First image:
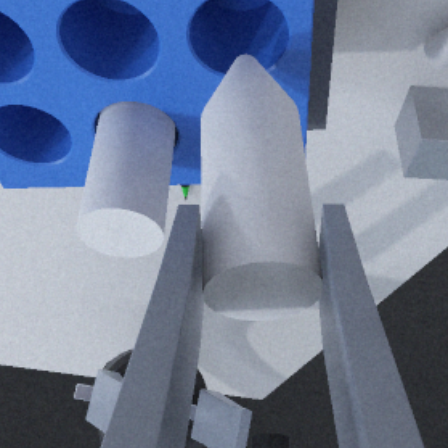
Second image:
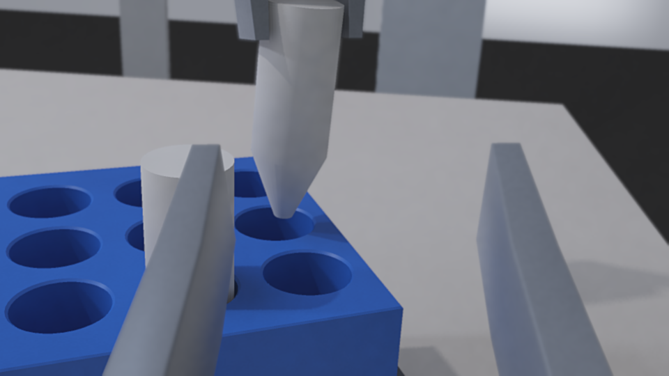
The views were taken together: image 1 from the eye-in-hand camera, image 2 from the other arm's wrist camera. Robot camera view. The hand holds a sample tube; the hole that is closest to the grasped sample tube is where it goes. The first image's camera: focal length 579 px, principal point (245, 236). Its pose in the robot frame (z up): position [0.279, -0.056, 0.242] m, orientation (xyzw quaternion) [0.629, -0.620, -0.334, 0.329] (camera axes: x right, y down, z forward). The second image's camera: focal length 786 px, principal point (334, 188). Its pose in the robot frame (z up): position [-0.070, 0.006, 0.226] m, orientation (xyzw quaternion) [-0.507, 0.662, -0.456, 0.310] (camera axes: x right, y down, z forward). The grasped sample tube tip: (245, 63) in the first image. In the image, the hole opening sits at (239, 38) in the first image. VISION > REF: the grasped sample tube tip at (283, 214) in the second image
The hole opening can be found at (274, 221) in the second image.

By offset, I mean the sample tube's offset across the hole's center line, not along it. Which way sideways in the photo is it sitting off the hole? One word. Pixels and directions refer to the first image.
right
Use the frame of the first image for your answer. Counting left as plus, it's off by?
-1.9 mm
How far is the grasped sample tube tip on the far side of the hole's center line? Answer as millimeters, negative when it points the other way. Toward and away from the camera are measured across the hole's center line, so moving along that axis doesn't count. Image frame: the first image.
4.8
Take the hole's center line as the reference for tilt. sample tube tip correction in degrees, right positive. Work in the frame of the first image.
4
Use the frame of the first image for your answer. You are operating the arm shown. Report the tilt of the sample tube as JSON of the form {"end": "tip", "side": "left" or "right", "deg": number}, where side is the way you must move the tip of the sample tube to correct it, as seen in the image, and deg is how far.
{"end": "tip", "side": "right", "deg": 4}
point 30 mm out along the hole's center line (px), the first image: (237, 114)
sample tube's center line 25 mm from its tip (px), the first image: (250, 127)
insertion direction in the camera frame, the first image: [0.01, -0.83, 0.56]
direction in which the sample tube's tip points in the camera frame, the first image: [-0.05, -0.83, 0.56]
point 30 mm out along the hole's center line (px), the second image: (276, 142)
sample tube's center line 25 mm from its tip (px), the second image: (289, 147)
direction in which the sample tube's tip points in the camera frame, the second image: [-0.11, 0.92, 0.37]
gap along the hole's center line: 4.8 mm
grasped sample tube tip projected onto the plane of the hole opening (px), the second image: (282, 227)
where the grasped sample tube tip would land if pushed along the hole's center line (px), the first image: (245, 52)
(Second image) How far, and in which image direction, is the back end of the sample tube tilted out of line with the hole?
3° to the right
